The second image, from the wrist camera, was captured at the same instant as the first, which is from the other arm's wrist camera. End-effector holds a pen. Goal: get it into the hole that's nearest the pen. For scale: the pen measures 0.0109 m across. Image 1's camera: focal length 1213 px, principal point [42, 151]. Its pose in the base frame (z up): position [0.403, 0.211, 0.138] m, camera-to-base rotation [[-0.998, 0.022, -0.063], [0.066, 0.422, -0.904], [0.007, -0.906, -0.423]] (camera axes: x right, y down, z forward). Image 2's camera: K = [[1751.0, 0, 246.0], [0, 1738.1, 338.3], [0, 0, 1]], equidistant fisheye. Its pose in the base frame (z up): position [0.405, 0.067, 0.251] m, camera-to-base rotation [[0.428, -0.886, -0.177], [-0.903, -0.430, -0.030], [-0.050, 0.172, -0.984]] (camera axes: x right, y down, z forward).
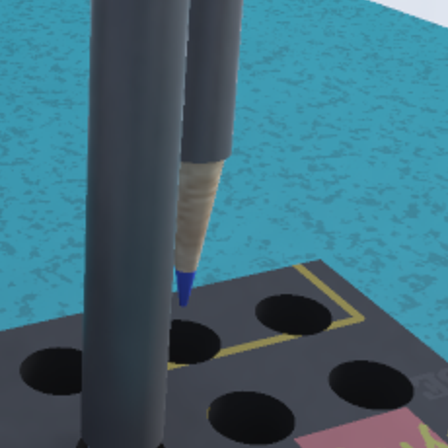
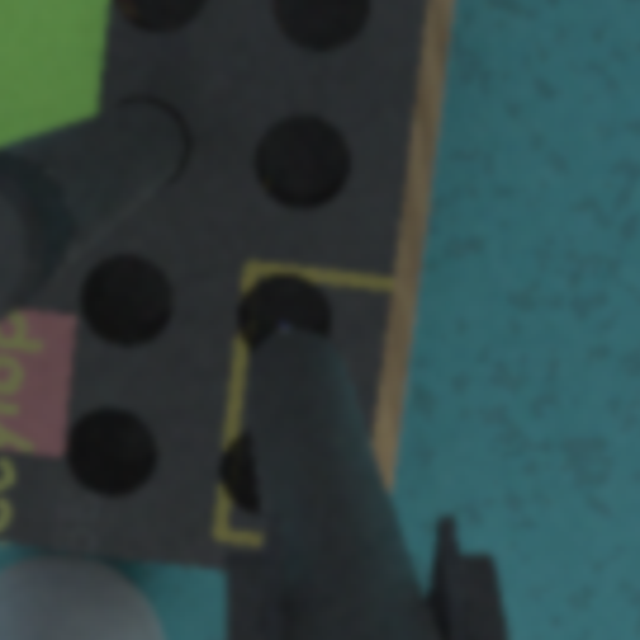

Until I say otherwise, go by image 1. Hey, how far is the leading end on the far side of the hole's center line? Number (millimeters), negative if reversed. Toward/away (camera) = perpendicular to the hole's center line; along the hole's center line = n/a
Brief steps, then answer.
Leading end at [183, 305], hole at [181, 341]
Gap along the axis ≈ 6.4 mm
Pushed straight in, it lands at [180, 341]
Its miss has a component of 0.4 px further from the camera
Scale that way ≈ 3.68 px/mm
Offset = 0.4 / 3.68 = 0.1 mm
Answer: +0.1

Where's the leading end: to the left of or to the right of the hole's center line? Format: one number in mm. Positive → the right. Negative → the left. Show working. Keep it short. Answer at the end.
Leading end at [183, 305], hole at [181, 341]
Gap along the axis ≈ 6.4 mm
Pushed straight in, it lands at [180, 341]
Its miss has a component of 0.6 px to the left
Scale that way ≈ 6.64 px/mm
Offset = 0.6 / 6.64 = 0.1 mm
Answer: -0.1

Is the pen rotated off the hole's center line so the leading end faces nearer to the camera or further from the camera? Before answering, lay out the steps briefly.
If it were straight, the pen would be seen about 58° from end-on
It's seen about 64° from end-on
Its rear end leans 64 - 58 = 6° further from the camera, so its leading end points nearer to the camera
Answer: nearer

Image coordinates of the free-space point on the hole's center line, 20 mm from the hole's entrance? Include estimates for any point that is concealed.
[189, 225]

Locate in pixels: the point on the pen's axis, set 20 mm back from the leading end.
[191, 180]

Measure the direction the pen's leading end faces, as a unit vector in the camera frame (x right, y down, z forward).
[-0.02, 0.94, 0.33]

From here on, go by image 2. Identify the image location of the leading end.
[283, 327]

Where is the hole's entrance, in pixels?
[284, 319]

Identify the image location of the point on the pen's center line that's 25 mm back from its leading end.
[296, 379]

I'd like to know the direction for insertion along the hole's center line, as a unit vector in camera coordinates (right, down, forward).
[0.05, -0.17, 0.98]

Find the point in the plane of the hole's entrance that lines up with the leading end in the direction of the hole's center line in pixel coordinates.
[285, 319]
